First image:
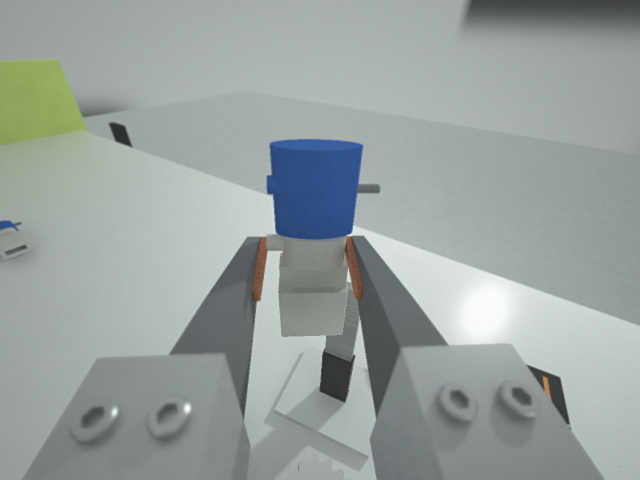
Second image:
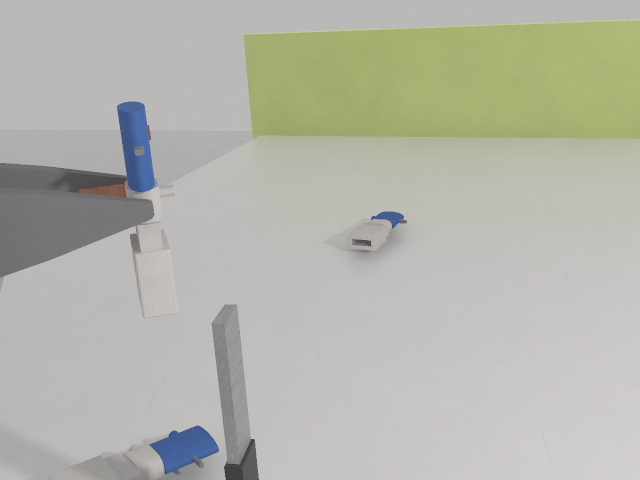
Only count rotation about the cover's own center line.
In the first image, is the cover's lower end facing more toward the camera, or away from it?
Away
